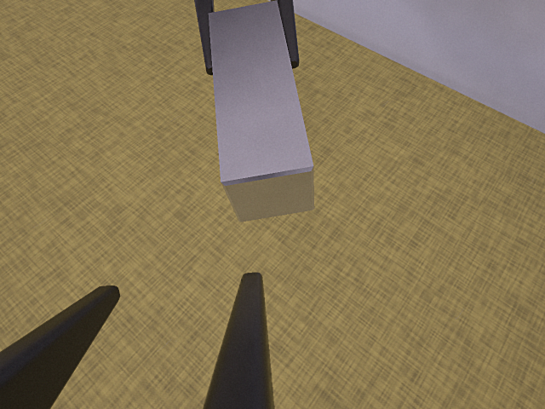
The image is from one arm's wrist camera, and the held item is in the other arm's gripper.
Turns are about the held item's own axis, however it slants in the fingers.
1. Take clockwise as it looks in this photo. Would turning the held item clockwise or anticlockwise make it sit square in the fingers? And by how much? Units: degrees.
Clockwise, 7°
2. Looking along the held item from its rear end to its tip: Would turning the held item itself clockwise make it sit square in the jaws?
No
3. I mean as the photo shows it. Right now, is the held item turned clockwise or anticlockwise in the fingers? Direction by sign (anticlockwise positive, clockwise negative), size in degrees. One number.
7
